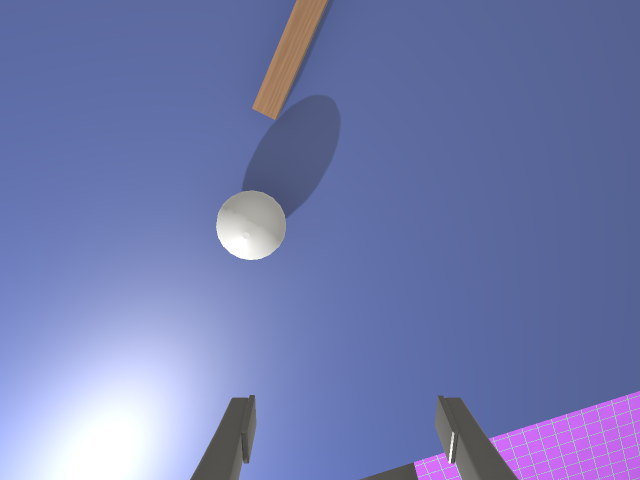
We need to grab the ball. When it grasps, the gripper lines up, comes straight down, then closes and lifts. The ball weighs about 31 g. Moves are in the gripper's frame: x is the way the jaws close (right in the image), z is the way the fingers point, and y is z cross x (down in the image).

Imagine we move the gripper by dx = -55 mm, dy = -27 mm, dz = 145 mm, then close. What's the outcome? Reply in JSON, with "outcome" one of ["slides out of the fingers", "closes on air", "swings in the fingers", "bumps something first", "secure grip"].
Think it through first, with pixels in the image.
Open fingertips: (202, 224) and (298, 224)
Their height above the table: 27 mm
Way in: clear.
The fingers overlap it by 20 mm from their tips.
Width at the pads: 45 mm
Once gripped, the pads press on it about 10° from head-on.
Weight: about 31 g
Center of mass: (251, 225), 2 mm horizontally from the middle of where it's gripped
The pads can hold that.
Answer: {"outcome": "secure grip"}

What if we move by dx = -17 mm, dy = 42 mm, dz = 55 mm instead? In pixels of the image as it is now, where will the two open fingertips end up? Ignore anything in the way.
(242, 403) and (367, 403)

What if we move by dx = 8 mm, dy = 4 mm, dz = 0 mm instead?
(278, 418) and (457, 418)

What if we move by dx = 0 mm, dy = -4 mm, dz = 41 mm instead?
(268, 338) and (412, 338)

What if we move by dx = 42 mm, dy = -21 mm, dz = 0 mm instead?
(376, 358) and (564, 359)

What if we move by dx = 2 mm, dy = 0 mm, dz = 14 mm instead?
(265, 384) and (430, 384)

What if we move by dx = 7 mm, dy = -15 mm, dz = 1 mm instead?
(274, 371) and (458, 371)

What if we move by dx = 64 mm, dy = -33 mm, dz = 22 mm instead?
(428, 299) and (595, 300)
